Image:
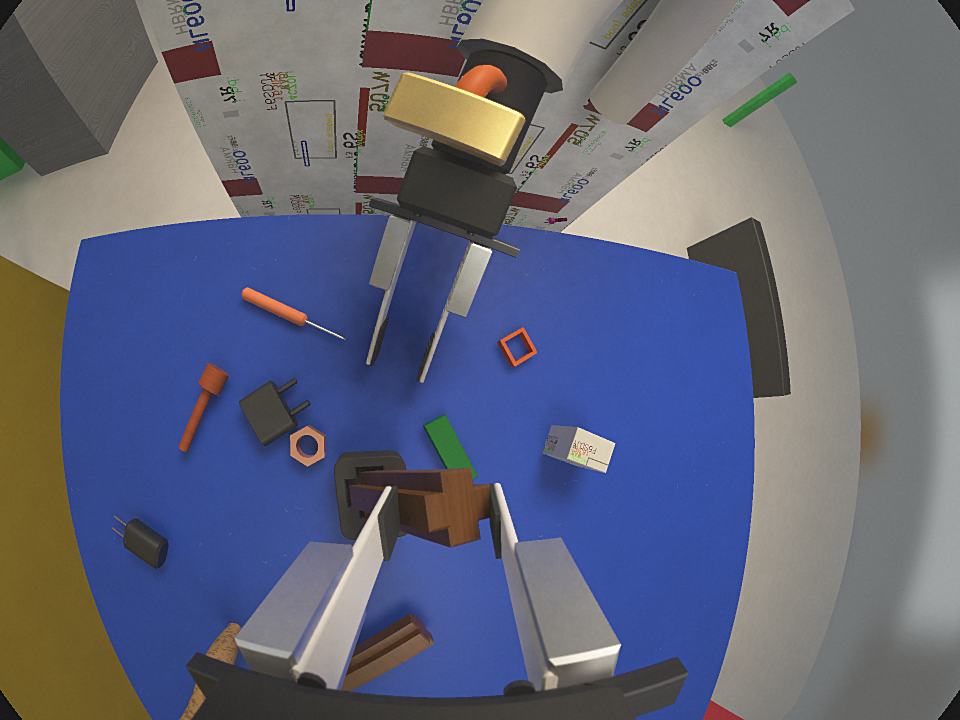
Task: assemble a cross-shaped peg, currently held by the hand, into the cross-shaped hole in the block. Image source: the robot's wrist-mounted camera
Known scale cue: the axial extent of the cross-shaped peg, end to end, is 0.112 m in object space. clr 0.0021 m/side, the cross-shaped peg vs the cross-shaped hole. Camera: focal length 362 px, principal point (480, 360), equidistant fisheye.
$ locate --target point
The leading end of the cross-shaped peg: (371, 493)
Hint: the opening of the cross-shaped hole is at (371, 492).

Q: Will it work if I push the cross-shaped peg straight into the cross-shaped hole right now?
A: No. Swing the cross-shaped peg's tail end 18 deg to the left and 10 deg toward the bottom of the picture, pivoting on its tip. Then push it straight in.
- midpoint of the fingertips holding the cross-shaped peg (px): (443, 505)
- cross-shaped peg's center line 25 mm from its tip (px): (384, 496)
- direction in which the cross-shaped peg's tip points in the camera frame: [-0.57, 0.27, 0.77]
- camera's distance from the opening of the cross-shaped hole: 25.6 cm
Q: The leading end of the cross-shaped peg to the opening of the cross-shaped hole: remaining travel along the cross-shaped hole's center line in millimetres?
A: Hard to tell when looking along the axis: probably 0 to 13 mm. A side view would settle it.
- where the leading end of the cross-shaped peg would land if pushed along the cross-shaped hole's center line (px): (371, 491)
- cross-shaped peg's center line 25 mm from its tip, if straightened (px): (372, 503)
